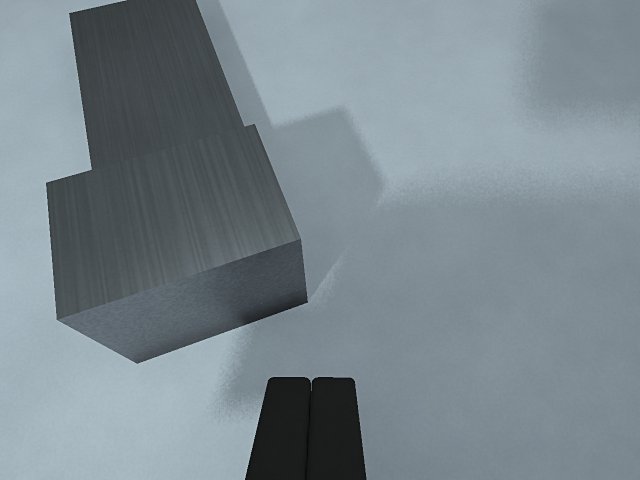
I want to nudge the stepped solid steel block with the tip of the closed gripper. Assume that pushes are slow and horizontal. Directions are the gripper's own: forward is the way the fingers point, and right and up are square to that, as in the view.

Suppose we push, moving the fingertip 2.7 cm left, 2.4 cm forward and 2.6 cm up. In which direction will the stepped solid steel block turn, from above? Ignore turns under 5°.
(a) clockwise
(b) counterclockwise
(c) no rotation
c

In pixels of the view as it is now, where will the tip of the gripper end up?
(218, 267)

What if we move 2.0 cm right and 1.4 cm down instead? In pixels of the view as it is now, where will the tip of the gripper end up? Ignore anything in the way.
(389, 444)

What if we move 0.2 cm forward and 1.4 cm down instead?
(310, 436)

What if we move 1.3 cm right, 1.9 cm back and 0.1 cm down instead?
(373, 458)

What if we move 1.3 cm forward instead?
(313, 368)

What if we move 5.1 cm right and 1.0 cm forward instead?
(501, 373)

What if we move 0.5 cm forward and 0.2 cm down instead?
(312, 393)

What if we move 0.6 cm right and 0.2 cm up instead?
(337, 388)
